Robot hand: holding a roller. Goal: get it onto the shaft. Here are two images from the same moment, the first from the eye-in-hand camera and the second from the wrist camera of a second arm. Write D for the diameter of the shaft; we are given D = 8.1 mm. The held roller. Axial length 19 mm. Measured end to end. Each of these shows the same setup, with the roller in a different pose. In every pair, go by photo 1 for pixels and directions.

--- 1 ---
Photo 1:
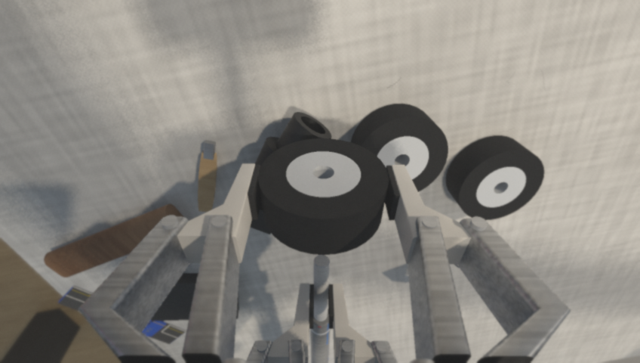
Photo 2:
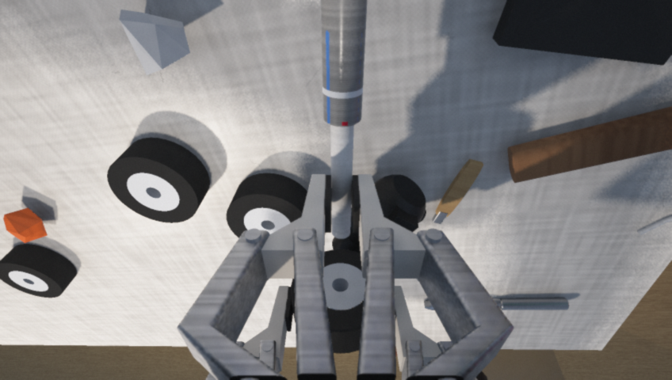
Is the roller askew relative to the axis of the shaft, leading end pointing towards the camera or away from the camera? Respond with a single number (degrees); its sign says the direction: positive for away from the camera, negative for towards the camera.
0.0

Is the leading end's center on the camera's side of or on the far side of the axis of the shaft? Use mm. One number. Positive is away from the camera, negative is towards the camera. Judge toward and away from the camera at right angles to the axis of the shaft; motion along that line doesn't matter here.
0.0

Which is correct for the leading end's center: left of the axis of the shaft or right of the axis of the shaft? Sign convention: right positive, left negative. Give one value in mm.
0.0

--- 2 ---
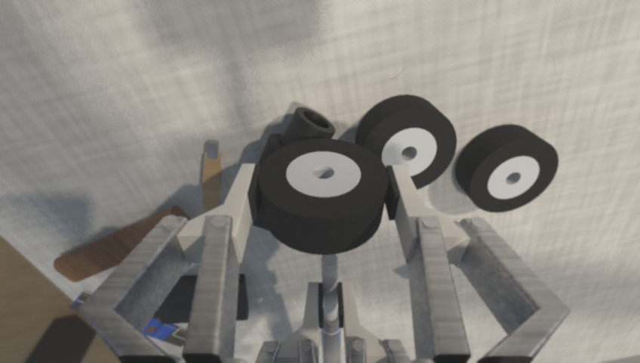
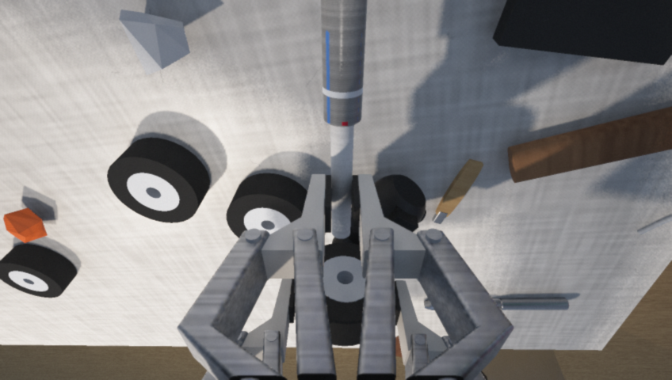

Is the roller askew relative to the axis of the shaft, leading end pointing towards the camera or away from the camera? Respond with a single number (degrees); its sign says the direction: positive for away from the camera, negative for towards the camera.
0.1

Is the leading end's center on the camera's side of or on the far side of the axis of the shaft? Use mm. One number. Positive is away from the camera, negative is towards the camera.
1.5

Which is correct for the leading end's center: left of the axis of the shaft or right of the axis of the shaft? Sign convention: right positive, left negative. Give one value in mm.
-2.4

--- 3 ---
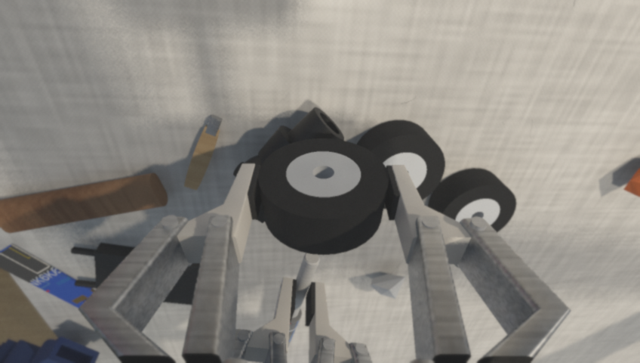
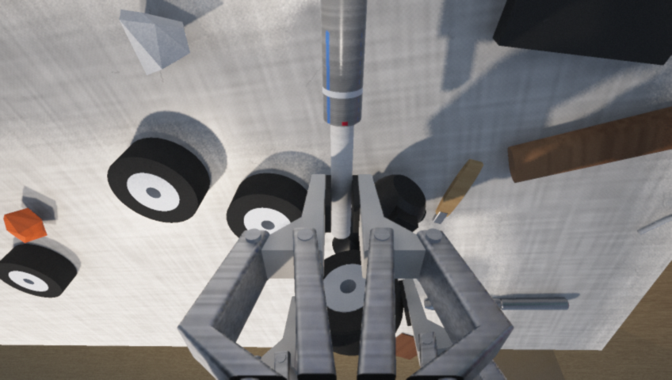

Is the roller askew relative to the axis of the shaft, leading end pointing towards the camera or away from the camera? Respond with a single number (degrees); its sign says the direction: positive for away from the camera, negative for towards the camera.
4.1

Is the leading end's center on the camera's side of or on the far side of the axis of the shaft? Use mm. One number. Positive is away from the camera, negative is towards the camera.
-2.4

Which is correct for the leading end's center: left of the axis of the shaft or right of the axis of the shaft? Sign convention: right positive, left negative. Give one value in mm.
-3.2

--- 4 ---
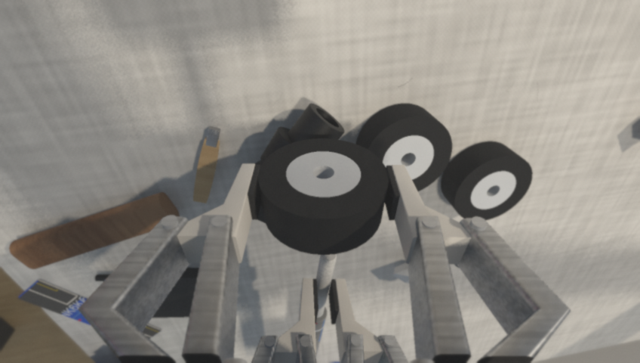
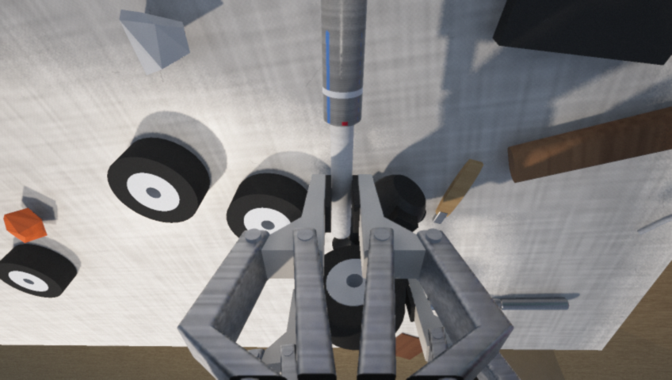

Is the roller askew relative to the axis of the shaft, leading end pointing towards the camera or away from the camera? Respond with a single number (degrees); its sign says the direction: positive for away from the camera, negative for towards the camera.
1.5

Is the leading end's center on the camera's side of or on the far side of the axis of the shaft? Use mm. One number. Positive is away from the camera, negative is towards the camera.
-2.1

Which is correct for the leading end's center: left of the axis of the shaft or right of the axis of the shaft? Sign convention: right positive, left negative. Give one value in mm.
-6.6

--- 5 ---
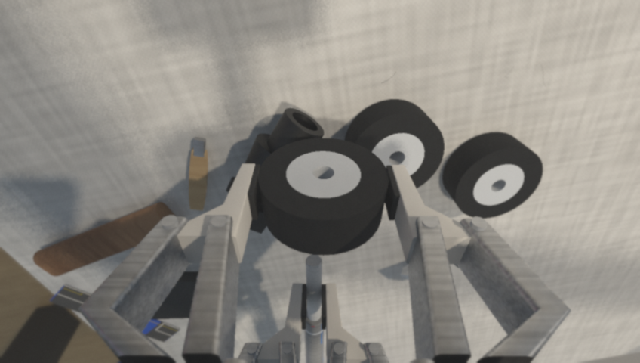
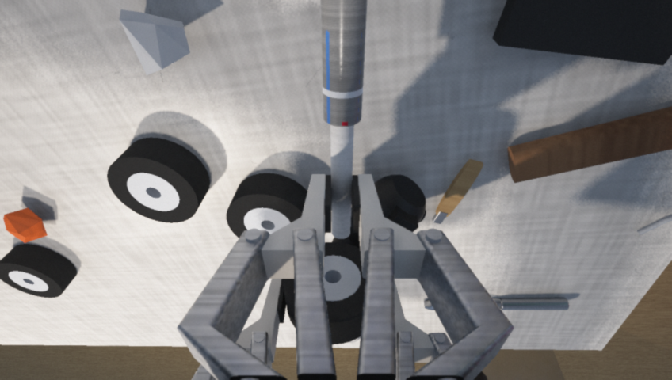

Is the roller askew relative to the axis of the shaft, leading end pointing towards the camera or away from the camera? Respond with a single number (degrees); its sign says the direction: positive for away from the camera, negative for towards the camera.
0.0

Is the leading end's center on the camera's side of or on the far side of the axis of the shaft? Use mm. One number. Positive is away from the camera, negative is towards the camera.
2.8

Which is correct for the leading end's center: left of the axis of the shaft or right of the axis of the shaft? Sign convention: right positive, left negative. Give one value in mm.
3.8
